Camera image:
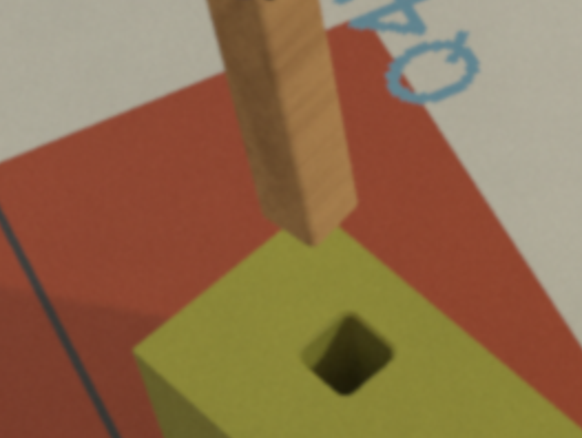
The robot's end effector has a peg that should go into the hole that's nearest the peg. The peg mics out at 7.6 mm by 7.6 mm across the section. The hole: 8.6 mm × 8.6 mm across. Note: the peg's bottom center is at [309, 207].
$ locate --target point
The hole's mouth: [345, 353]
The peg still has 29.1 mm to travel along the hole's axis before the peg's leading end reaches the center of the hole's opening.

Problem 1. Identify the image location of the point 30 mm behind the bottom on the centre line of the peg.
[268, 25]

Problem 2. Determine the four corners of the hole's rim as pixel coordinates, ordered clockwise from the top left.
[293, 354], [347, 309], [398, 352], [344, 399]

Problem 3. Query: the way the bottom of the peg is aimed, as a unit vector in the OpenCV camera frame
[-0.04, 0.46, 0.88]

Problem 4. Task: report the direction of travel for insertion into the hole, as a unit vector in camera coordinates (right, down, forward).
[-0.06, 0.48, 0.87]

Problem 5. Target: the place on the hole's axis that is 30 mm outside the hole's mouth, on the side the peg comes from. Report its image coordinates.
[320, 207]

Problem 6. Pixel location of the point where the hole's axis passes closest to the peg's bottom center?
[321, 212]

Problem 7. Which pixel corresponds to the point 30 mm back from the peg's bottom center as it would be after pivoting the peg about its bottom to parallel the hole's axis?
[275, 20]

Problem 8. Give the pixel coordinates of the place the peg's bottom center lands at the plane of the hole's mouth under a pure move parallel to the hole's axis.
[335, 348]

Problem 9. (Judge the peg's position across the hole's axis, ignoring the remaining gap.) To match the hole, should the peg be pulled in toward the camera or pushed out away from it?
Pulled in

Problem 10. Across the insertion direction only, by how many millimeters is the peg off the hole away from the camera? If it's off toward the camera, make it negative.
+0.9 mm

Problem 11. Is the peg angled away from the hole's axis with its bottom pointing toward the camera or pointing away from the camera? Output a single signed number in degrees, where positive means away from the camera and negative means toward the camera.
1

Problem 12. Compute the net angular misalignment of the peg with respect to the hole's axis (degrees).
2 degrees
